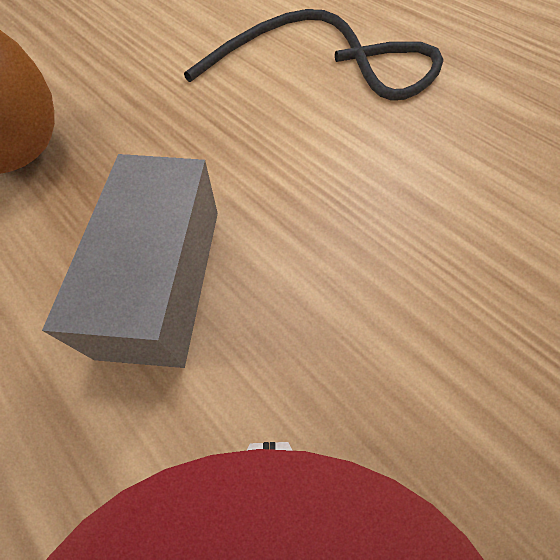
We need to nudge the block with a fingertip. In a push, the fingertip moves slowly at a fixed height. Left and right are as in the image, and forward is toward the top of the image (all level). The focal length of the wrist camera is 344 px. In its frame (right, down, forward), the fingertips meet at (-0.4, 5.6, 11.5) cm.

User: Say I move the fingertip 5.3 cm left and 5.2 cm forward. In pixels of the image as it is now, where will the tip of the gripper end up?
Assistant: (139, 305)

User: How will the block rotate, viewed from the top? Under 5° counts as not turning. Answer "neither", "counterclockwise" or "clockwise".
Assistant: clockwise

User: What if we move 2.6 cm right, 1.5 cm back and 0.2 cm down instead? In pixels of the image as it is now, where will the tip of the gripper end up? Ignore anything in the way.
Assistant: (349, 500)

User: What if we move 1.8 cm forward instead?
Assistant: (270, 392)
